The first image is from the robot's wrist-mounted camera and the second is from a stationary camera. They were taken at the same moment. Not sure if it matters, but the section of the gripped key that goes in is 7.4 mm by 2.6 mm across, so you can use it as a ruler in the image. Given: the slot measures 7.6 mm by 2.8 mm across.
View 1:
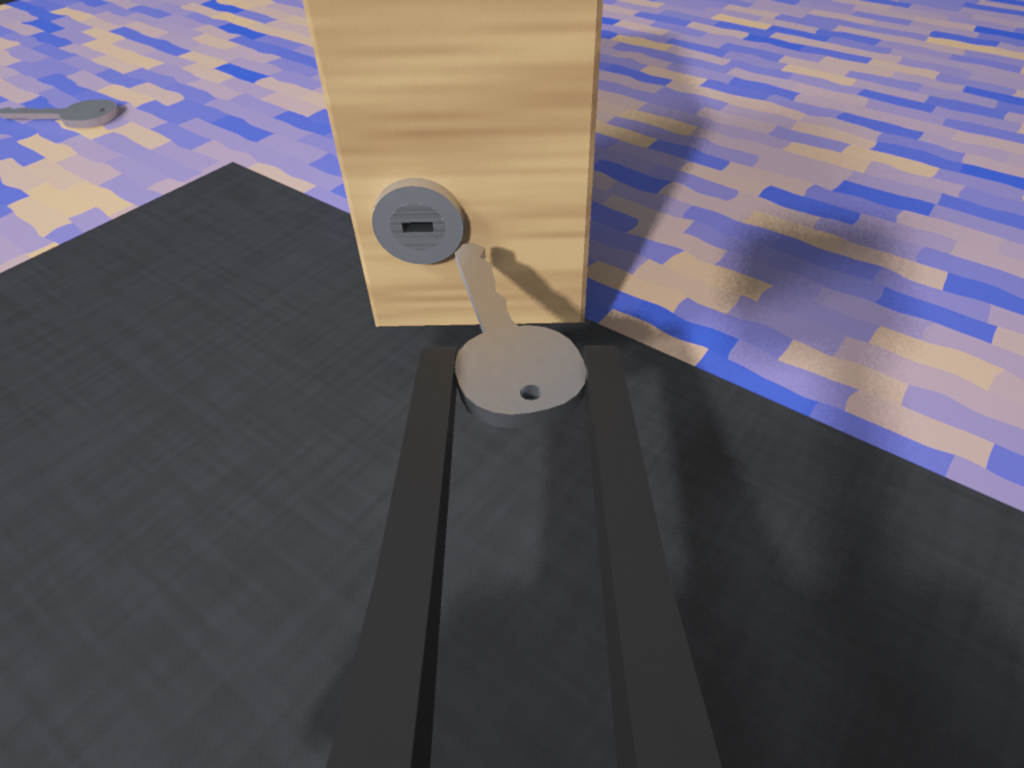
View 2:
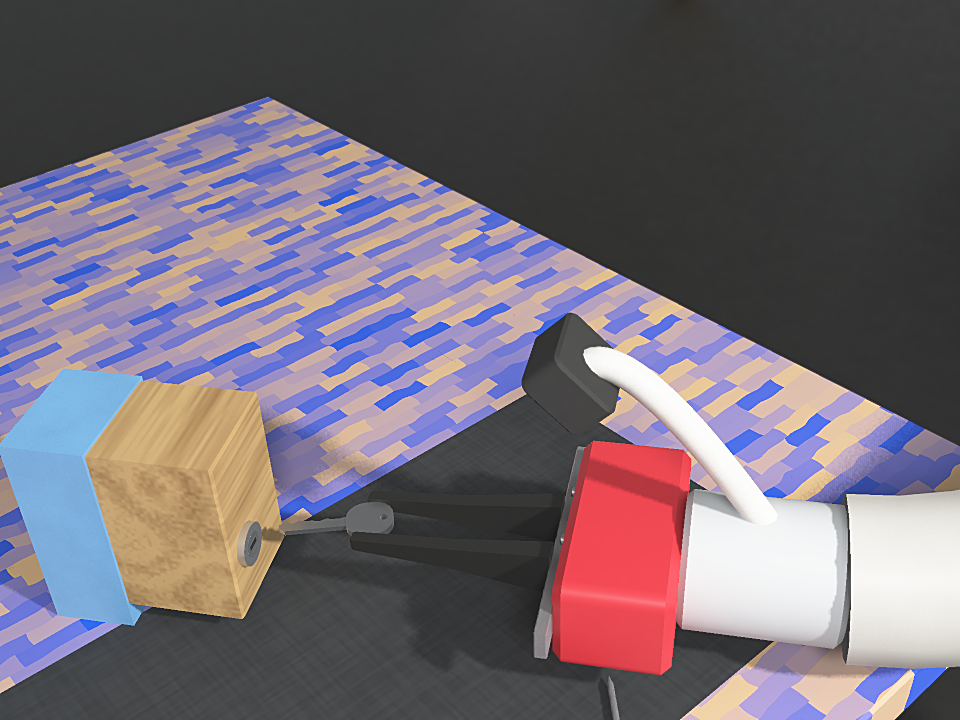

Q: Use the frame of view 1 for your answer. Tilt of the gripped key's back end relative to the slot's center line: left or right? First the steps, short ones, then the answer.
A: Tip at (468, 248)
50 mm back along its center line: (526, 389)
If it were straight, that would be at (455, 403)
The difference has a component of 68.3 px right
At about 5.39 px/mm, that's 68.3 / 5.39 = 12.7 mm
Its back end leans asin(12.7 / 50) = 15° that way, so its tip points left
So: Right

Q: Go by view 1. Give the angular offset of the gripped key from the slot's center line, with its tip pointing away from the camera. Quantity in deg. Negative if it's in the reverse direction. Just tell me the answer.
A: 5
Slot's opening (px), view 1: (417, 227)
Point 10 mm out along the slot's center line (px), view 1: (413, 250)
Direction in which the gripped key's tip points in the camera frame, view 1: [-0.27, -0.66, 0.70]
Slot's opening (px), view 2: (253, 544)
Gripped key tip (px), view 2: (279, 528)
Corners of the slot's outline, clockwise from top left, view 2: (255, 536), (256, 540), (250, 551), (249, 547)
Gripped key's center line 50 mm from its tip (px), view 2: (379, 519)
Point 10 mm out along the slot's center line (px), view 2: (272, 546)
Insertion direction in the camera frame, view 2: [-0.98, -0.09, 0.20]
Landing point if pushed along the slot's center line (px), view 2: (262, 526)
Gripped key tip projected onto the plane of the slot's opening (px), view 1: (470, 227)

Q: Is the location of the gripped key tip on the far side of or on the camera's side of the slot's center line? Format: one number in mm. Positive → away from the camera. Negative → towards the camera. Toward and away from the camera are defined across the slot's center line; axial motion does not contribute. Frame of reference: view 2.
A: 9.2

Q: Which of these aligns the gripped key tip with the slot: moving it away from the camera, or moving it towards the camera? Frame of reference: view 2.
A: Towards
